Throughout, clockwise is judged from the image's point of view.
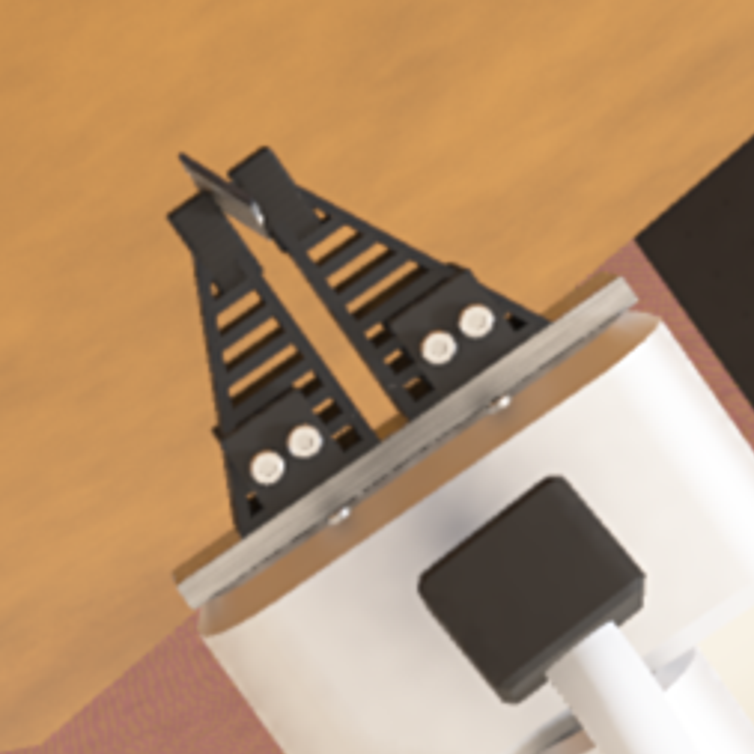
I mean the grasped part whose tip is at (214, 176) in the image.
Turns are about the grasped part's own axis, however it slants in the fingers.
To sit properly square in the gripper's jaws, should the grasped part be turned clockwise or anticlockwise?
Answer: clockwise
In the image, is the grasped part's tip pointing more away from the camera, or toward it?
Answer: toward
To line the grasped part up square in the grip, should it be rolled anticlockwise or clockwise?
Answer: clockwise
